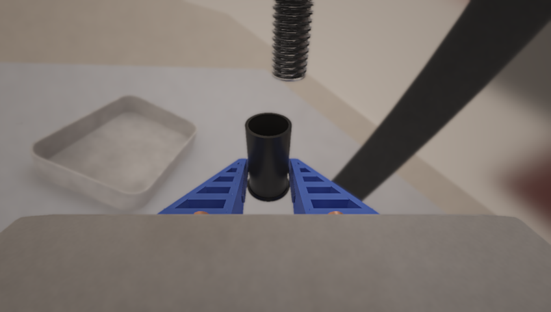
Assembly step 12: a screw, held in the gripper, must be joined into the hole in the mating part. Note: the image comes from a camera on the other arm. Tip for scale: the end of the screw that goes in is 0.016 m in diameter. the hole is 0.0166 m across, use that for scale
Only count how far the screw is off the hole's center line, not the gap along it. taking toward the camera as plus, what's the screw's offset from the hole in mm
-22 mm
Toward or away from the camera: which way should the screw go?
Toward the camera
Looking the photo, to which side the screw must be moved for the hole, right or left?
Left
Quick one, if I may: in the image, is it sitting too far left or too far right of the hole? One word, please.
right
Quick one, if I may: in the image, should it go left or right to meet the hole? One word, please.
left
